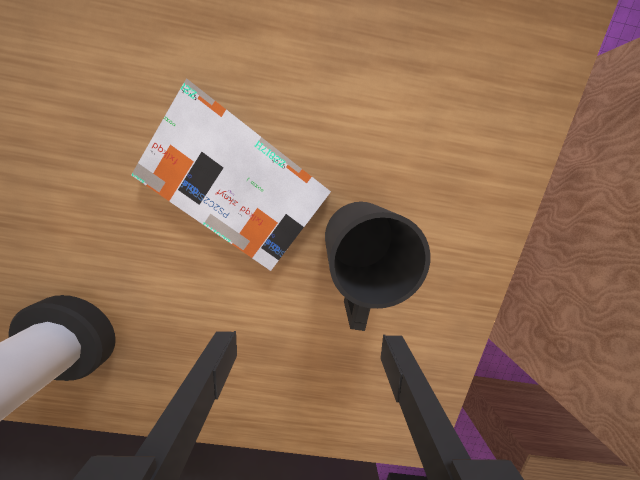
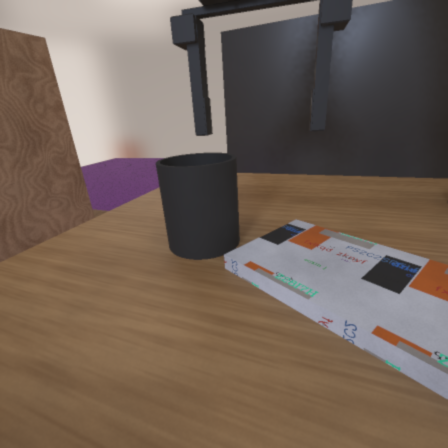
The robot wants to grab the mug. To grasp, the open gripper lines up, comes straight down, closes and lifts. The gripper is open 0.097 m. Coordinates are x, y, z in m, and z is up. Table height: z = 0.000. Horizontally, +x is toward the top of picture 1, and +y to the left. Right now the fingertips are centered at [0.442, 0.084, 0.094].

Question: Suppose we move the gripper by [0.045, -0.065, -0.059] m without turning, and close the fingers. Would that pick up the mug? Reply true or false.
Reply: false

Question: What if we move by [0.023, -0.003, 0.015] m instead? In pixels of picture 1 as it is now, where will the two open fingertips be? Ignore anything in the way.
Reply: [230, 325] and [395, 329]

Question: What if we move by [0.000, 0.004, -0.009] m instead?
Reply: [235, 335] and [372, 338]

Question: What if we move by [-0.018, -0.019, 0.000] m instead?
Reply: [266, 366] and [406, 368]

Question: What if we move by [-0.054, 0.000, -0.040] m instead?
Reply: [255, 367] and [366, 369]

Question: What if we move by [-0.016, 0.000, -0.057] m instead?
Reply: [257, 318] and [364, 320]

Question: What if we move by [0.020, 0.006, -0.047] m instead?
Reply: [244, 286] and [360, 289]

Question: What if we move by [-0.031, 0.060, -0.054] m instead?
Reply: [191, 334] and [298, 337]
